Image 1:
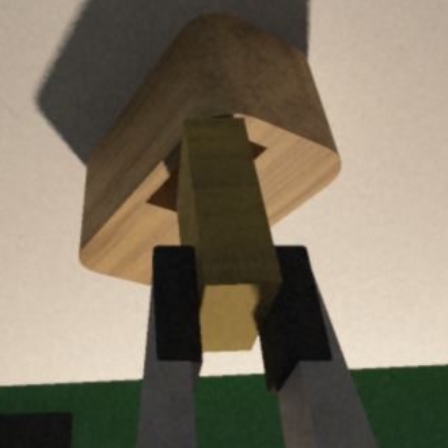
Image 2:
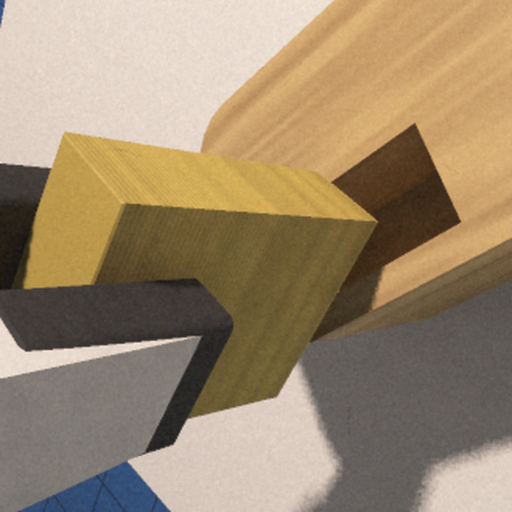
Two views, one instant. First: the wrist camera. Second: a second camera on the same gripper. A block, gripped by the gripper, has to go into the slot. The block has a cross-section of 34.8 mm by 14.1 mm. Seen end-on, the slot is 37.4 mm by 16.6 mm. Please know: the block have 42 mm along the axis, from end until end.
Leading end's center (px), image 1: (206, 164)
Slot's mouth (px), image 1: (202, 176)
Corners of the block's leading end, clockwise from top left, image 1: (183, 118), (243, 116), (225, 202), (176, 203)
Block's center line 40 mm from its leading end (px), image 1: (230, 312)
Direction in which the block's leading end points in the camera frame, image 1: [-0.04, -0.76, 0.65]
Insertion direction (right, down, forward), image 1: [0.00, -0.76, 0.65]
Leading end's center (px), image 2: (298, 287)
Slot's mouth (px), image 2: (344, 230)
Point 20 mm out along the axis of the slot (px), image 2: (257, 229)
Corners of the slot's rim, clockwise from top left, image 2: (252, 237), (415, 122), (461, 222), (284, 322)
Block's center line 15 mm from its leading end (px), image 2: (227, 291)
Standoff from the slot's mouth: 4.4 mm
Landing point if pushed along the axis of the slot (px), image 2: (315, 285)
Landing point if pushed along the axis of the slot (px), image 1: (205, 151)
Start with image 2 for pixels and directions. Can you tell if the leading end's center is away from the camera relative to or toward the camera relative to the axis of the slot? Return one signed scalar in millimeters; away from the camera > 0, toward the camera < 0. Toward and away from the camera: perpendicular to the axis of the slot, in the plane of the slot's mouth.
+6.5
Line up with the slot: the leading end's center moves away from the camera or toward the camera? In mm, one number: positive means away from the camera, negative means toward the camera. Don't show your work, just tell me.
-6.5
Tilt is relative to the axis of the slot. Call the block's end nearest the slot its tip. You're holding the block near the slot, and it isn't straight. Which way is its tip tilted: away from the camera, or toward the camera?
toward
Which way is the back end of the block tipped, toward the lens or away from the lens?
Away from the lens
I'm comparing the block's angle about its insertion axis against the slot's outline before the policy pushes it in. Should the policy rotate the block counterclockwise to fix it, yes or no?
No.
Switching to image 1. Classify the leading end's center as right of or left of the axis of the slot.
Right
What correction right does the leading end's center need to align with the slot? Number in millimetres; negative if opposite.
-1.5
